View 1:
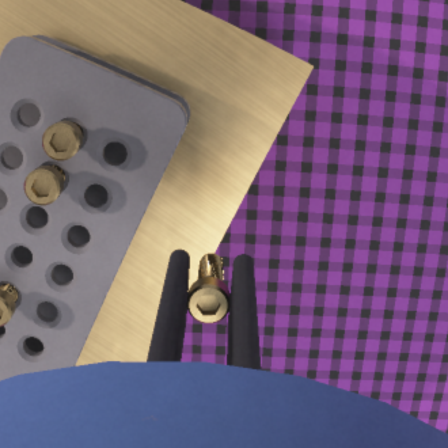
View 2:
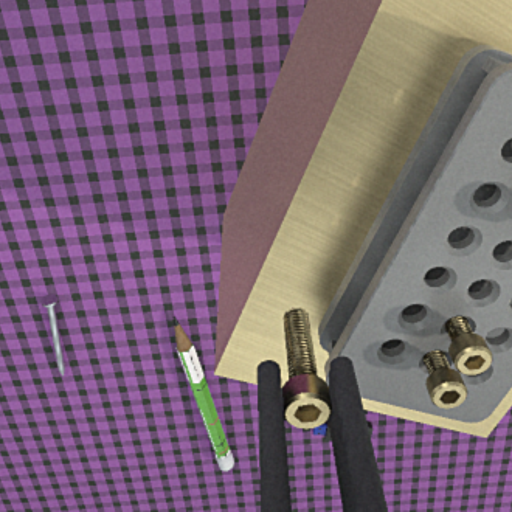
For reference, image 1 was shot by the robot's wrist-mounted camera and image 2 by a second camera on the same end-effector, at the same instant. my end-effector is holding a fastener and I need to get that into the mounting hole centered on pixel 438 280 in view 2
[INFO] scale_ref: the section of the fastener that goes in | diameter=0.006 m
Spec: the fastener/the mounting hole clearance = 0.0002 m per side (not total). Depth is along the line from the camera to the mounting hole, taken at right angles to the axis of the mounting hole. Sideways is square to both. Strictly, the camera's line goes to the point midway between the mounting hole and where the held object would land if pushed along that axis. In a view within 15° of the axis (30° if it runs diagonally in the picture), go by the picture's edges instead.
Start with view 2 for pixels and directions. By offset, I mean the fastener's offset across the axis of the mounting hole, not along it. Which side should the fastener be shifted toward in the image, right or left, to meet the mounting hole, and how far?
Right, 34 mm
